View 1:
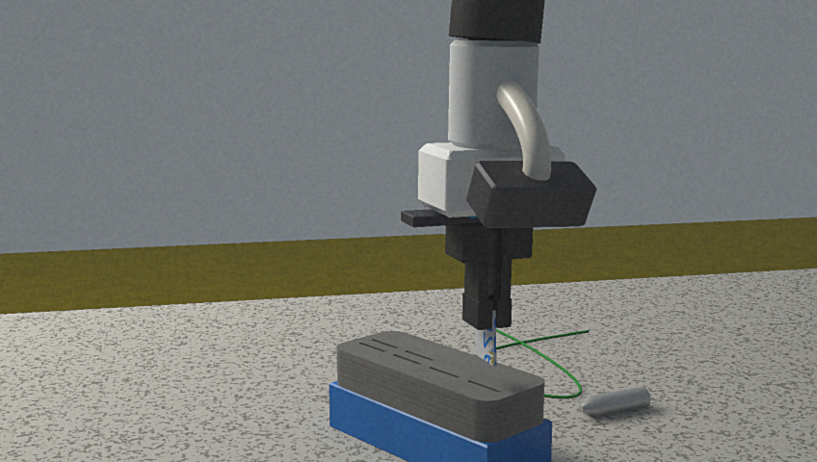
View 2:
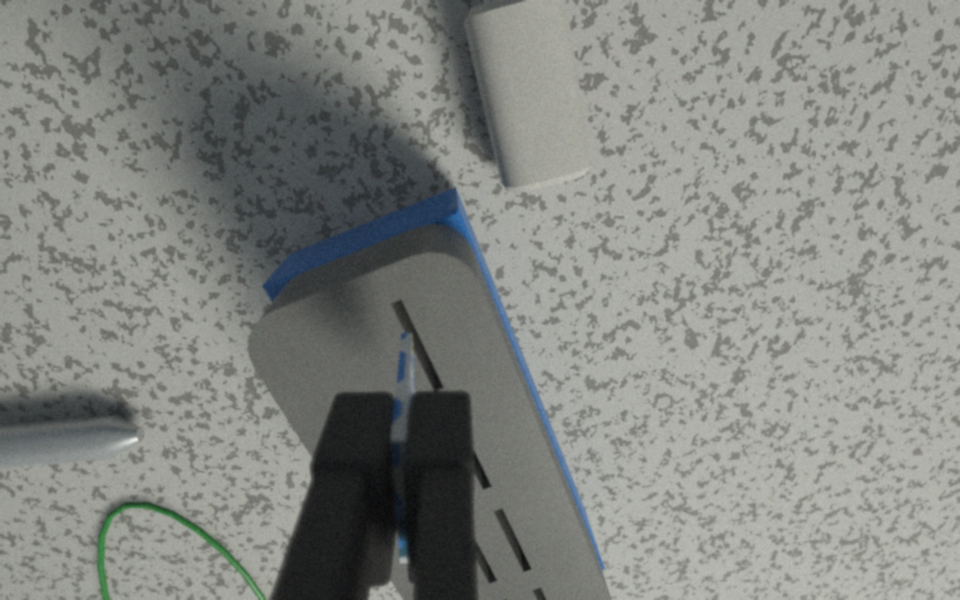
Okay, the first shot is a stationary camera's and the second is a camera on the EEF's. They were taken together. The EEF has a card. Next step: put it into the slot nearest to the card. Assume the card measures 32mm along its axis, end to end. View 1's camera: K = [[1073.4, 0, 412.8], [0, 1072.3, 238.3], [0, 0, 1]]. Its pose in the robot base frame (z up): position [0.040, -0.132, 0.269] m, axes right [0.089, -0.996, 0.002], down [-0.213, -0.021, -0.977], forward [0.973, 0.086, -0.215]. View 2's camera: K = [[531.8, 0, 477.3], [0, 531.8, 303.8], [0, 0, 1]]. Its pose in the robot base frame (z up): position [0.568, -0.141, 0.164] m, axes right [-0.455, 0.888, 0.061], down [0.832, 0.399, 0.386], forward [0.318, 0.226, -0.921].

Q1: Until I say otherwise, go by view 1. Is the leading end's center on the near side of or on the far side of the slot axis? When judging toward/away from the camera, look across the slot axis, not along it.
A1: far side
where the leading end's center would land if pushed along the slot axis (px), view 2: [413, 350]
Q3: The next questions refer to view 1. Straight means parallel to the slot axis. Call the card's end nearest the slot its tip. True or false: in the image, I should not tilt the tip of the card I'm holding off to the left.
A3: False
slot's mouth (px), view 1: [483, 386]
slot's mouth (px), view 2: [418, 347]
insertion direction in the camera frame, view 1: [0.00, 0.98, 0.21]
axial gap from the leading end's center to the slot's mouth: 15 mm
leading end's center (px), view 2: [409, 385]
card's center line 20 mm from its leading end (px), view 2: [405, 451]
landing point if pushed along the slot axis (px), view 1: [485, 385]
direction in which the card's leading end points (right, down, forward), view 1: [0.03, 0.98, 0.19]
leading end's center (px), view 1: [485, 360]
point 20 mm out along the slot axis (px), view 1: [484, 352]
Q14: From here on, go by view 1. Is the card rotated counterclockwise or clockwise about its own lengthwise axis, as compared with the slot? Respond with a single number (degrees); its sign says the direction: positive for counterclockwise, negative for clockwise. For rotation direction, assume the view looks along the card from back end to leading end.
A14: -22
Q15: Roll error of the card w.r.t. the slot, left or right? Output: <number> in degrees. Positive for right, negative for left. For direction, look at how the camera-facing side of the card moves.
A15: -22
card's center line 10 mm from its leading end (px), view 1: [485, 343]
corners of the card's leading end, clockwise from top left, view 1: [475, 354], [478, 354], [496, 365], [493, 366]
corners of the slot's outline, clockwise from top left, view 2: [390, 303], [401, 299], [444, 388], [434, 391]
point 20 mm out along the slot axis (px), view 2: [414, 395]
